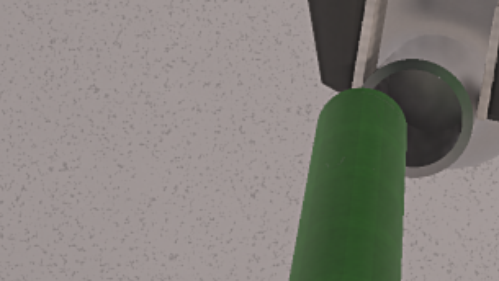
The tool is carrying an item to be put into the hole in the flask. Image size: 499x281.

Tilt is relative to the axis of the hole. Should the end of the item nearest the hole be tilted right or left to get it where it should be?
right
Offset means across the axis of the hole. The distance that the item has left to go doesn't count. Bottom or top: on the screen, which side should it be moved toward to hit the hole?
bottom
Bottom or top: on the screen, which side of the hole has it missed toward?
top
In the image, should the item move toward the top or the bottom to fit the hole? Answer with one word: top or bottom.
bottom
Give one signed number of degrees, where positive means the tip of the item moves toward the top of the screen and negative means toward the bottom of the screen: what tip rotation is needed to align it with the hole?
-11
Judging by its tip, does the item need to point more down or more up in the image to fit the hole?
down
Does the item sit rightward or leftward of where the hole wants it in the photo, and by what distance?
Leftward, 4 mm
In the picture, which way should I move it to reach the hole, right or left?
right
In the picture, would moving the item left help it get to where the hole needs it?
No
